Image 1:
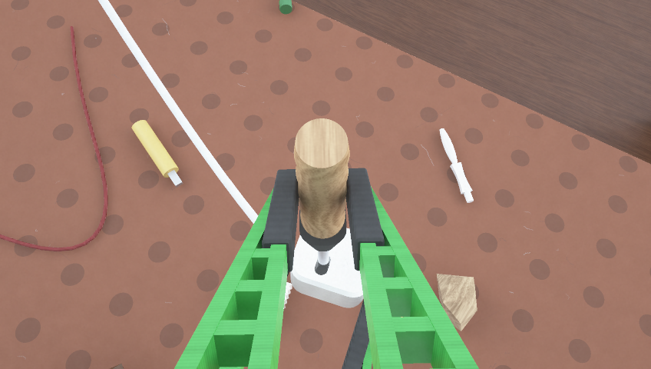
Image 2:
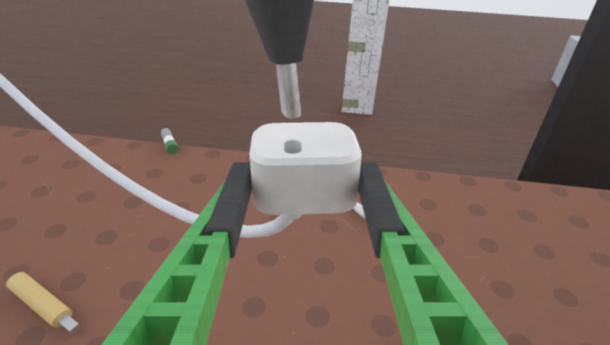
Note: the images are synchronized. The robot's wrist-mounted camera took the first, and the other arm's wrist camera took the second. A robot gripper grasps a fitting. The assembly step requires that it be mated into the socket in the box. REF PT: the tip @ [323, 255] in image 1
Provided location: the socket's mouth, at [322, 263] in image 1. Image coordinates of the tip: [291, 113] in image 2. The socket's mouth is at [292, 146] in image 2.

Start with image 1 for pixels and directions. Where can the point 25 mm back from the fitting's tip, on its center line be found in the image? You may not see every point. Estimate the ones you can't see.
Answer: [322, 219]

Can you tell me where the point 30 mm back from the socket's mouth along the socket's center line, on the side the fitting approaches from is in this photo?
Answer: [328, 231]

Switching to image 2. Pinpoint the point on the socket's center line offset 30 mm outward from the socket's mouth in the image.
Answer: [291, 31]

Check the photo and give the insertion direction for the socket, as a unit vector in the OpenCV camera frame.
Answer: [0.00, 0.86, 0.51]

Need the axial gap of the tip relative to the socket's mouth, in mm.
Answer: 9

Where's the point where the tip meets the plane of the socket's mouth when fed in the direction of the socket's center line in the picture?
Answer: [291, 146]

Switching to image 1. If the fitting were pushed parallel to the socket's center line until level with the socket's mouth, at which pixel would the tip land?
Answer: [321, 264]

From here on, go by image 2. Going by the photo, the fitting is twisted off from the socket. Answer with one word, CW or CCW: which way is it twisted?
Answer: CCW

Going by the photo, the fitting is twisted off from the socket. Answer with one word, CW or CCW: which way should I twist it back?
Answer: CW

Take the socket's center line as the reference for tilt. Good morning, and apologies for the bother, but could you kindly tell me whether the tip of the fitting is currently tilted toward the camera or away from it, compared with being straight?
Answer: Toward

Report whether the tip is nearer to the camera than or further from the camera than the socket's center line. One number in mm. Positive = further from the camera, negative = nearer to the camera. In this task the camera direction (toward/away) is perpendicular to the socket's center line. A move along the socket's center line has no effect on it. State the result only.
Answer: 0

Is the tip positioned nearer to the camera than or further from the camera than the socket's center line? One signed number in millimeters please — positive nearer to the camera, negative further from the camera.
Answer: 0

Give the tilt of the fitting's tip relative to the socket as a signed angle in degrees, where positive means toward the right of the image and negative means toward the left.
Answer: +5°

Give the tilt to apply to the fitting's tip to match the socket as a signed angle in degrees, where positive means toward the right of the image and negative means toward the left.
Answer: -5°

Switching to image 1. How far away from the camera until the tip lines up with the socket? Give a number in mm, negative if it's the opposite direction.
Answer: 0
